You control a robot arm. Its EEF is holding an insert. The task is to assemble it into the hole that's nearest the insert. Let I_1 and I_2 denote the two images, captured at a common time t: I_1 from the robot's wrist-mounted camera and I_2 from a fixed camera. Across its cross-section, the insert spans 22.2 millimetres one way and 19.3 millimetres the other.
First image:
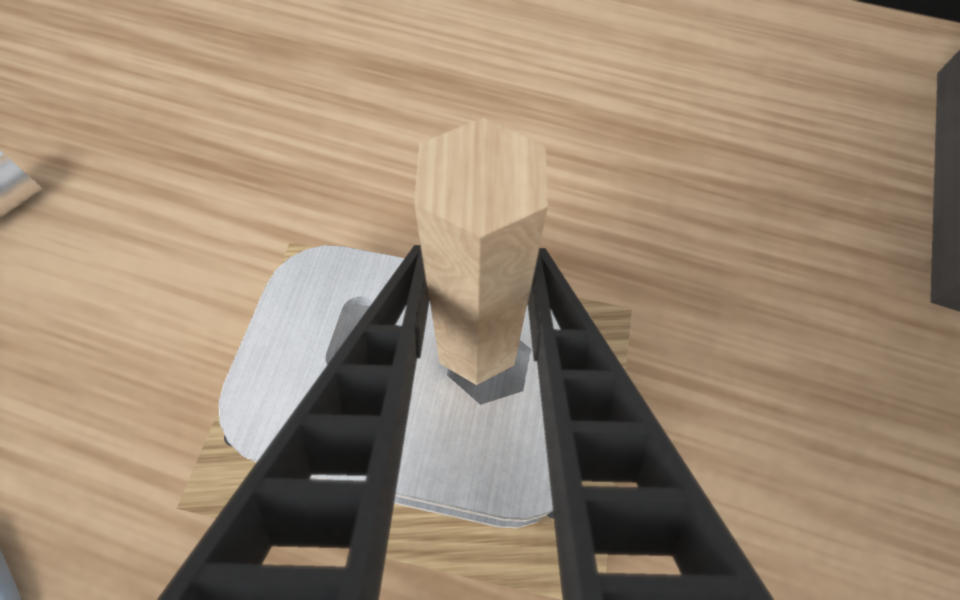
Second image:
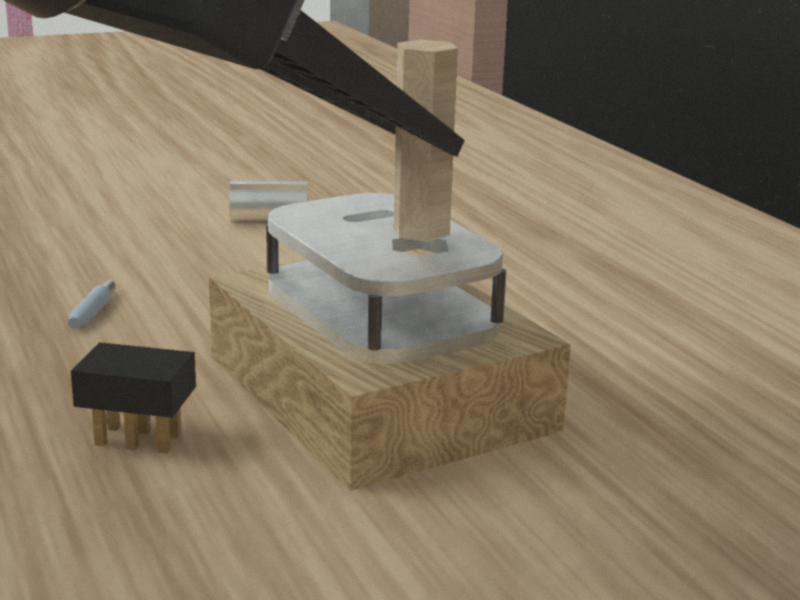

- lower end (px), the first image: (477, 344)
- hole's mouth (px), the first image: (489, 361)
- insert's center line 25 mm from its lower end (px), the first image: (478, 302)
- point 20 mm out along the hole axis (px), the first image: (492, 333)
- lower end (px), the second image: (421, 231)
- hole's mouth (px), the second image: (419, 245)
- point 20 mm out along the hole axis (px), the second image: (421, 193)
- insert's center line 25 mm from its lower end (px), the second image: (423, 166)
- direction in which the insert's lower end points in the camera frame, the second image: [-0.03, 0.93, 0.38]
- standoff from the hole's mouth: 3.7 mm
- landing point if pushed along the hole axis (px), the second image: (421, 240)
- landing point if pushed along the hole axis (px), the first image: (477, 349)
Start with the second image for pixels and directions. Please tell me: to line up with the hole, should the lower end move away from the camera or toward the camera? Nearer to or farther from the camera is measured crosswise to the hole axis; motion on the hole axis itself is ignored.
toward
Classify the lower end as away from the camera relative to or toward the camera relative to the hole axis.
away
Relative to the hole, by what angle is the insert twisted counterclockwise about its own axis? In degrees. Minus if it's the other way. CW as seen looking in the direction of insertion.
11
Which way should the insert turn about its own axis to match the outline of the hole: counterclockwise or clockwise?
clockwise
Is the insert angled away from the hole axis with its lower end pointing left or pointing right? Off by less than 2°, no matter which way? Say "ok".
ok
